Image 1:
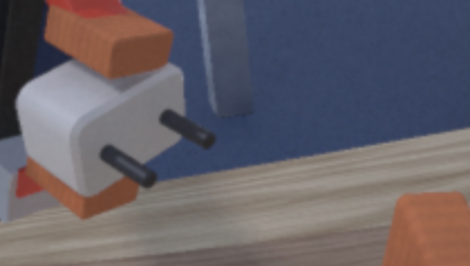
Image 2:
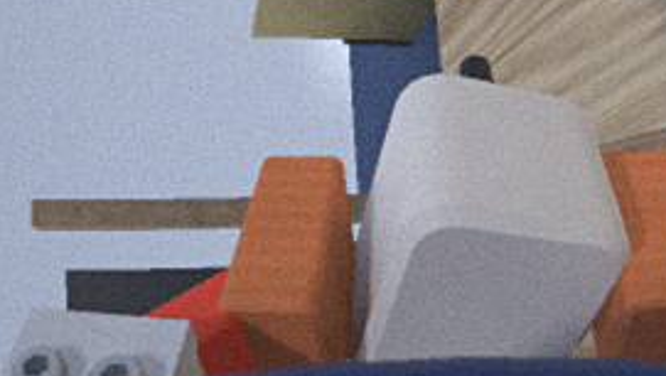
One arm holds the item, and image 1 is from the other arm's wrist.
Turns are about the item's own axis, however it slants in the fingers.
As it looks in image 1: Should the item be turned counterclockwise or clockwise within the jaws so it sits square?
Clockwise
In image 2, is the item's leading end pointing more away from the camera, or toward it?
Away
